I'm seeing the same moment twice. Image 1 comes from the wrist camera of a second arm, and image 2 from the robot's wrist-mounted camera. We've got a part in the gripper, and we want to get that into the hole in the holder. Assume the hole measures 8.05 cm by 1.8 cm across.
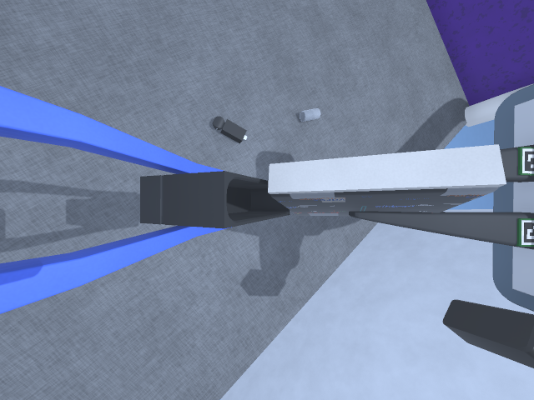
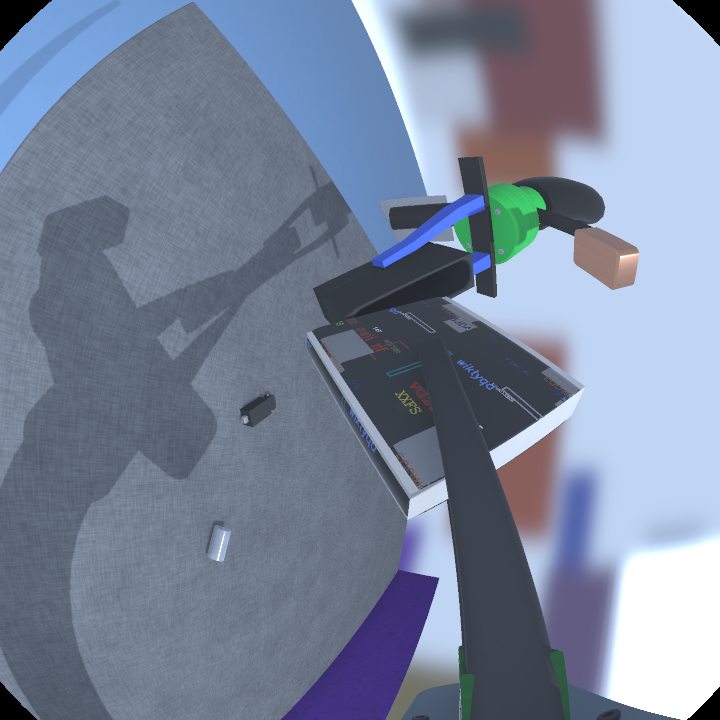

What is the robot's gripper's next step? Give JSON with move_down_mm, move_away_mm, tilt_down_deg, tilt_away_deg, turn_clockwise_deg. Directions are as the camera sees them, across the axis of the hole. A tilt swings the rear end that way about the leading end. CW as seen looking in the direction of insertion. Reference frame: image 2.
{"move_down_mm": -22.5, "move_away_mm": 14.4, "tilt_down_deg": -3, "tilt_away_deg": 1, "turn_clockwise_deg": -12}

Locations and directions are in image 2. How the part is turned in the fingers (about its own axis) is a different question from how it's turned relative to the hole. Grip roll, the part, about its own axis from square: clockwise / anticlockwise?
Clockwise

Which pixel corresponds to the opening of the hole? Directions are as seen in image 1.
(267, 200)

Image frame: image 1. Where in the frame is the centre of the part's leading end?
(288, 196)

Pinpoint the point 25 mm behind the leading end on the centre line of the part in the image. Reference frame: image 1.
(326, 195)

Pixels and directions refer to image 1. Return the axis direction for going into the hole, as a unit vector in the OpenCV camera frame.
[-0.92, 0.00, 0.40]

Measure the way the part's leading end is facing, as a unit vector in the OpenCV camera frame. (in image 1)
[-0.94, 0.02, 0.35]

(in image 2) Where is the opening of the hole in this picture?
(419, 297)

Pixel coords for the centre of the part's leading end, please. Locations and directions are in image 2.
(383, 325)

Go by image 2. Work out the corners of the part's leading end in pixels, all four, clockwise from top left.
(304, 331), (446, 294), (444, 322), (310, 362)

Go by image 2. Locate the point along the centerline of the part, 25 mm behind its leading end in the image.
(409, 348)

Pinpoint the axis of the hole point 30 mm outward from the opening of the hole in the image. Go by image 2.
(457, 316)

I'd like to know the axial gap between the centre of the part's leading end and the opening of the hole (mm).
3.7

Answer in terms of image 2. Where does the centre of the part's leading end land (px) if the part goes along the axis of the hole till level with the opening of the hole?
(379, 322)

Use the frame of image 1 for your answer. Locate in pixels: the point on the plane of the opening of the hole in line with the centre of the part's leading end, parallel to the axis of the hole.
(283, 196)

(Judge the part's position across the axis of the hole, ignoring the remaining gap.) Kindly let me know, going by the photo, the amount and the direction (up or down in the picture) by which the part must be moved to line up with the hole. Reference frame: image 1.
Down, 2.3 mm

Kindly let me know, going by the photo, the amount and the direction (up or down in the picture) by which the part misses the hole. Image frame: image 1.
Up, 2.3 mm
